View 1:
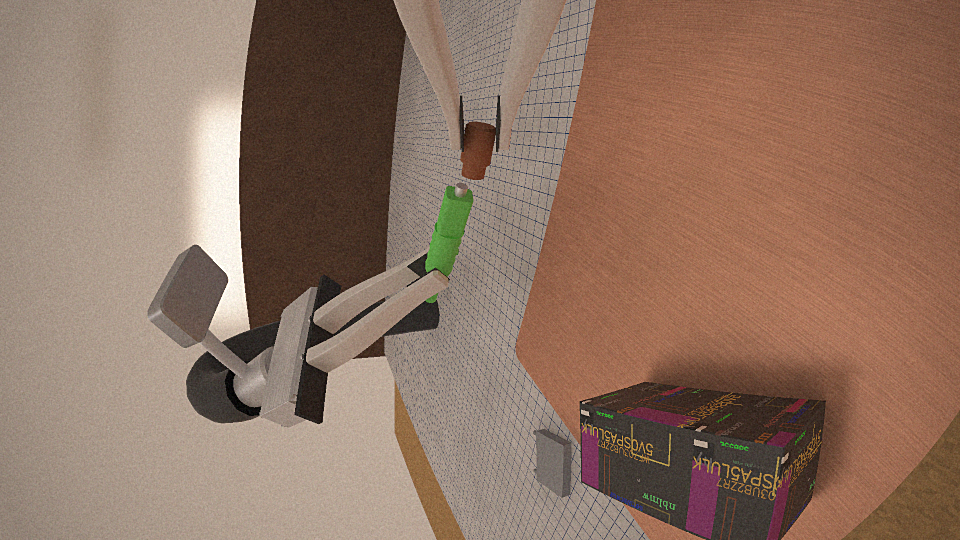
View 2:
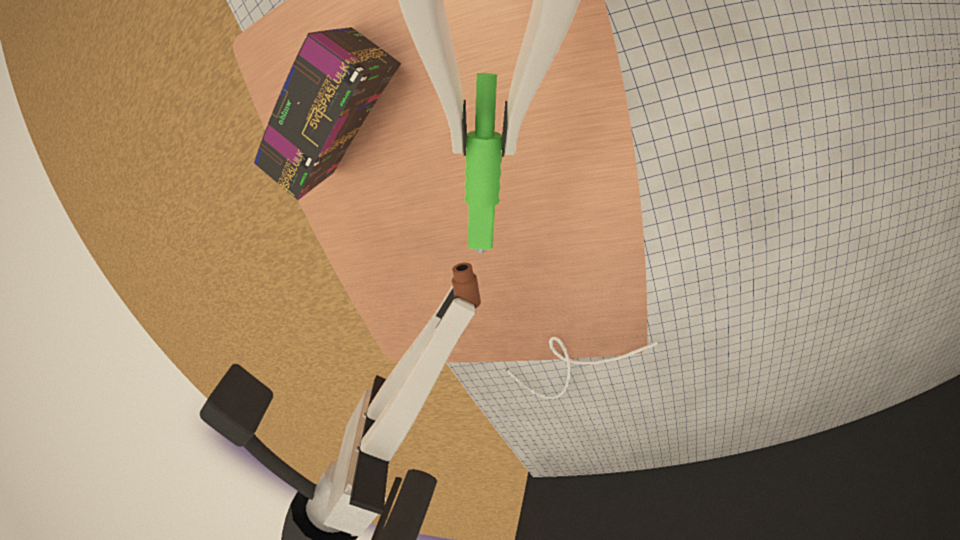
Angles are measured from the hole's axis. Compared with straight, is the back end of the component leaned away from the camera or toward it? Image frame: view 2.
Toward the camera
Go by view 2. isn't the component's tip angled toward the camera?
no
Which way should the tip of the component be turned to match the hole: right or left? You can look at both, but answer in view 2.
Right
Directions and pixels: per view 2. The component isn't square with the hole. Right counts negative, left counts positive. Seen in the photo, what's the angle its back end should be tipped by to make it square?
9°
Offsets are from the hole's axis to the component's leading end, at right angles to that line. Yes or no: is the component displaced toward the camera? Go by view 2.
Yes
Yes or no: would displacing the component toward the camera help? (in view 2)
No
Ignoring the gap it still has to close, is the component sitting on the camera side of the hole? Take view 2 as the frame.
Yes
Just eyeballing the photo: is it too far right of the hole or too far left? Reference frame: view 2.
It's too far right.
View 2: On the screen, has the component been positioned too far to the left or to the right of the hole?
It has been positioned too far to the right.
